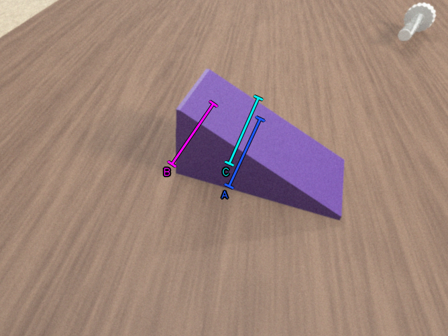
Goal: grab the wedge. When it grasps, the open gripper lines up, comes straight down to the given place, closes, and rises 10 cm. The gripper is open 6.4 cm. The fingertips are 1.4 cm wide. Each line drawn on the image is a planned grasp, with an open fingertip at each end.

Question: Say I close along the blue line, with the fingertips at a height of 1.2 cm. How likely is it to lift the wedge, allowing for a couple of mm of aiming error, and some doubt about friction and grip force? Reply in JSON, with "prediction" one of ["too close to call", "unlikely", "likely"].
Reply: {"prediction": "likely"}
